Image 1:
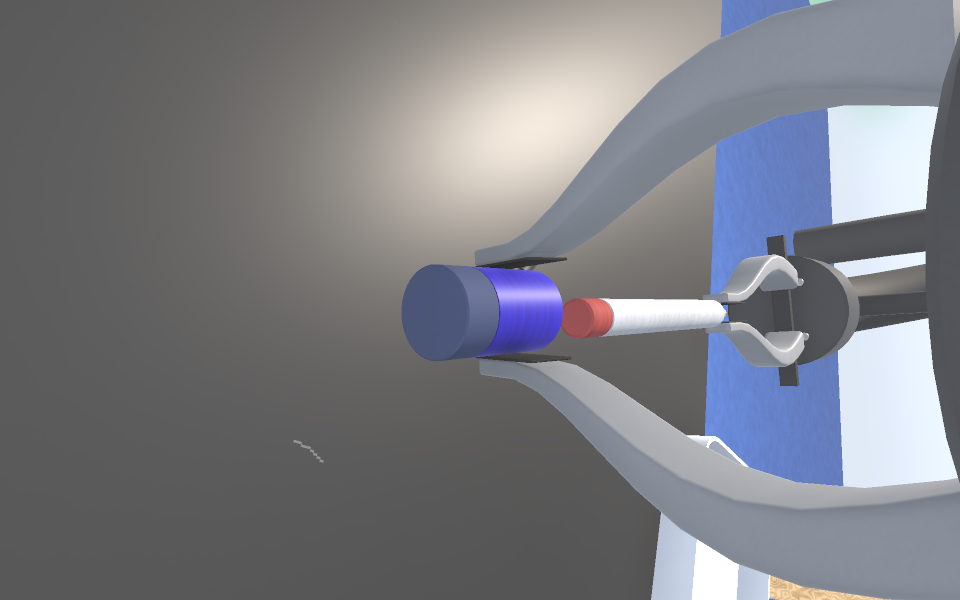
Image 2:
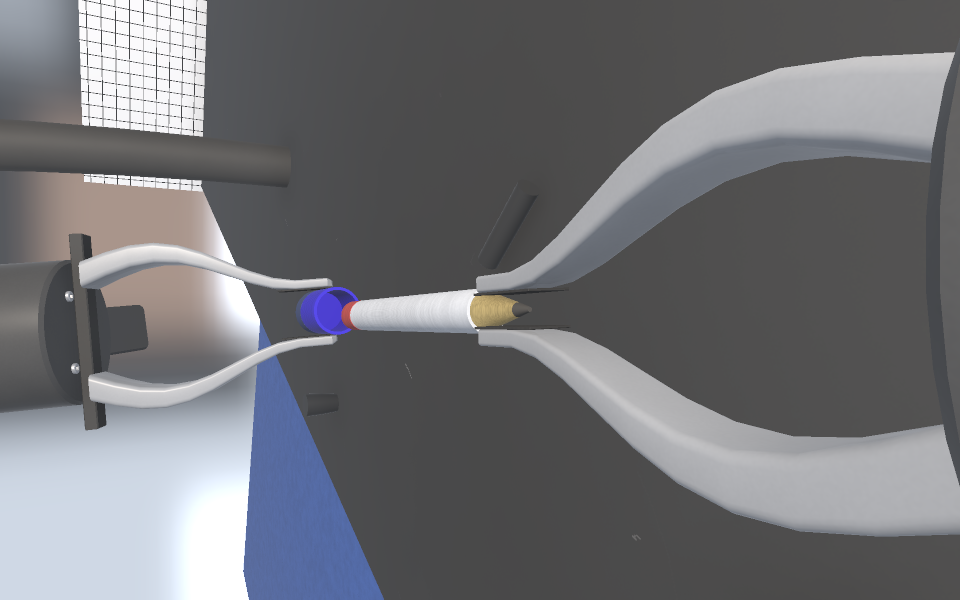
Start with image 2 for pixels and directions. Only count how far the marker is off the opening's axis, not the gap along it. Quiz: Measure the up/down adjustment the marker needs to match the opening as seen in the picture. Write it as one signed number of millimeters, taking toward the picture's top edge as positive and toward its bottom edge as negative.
+2.8 mm
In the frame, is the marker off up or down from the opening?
down
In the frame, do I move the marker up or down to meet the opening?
up
